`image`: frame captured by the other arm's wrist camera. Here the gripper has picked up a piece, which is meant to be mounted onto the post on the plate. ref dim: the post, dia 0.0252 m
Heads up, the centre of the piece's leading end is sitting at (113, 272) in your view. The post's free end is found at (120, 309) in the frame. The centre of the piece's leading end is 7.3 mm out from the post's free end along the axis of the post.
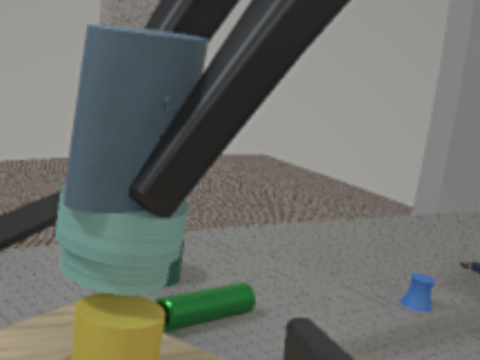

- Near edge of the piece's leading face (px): (110, 294)
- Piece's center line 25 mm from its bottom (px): (126, 189)
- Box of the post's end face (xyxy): [75, 292, 165, 328]
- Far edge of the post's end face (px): (121, 292)
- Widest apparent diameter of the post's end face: 90 px
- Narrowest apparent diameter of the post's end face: 35 px
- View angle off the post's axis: 67°
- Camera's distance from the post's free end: 19.6 cm
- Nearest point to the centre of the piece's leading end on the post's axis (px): (122, 284)
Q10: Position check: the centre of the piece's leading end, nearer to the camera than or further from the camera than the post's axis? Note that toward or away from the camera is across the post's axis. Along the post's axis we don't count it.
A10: Further
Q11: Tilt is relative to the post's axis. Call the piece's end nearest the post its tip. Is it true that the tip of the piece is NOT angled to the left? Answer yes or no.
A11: no
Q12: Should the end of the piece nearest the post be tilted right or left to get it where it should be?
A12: right
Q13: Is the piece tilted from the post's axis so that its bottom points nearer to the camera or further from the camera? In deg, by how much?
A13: 2° further
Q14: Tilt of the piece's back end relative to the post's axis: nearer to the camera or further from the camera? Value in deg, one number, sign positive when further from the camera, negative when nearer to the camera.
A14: -2
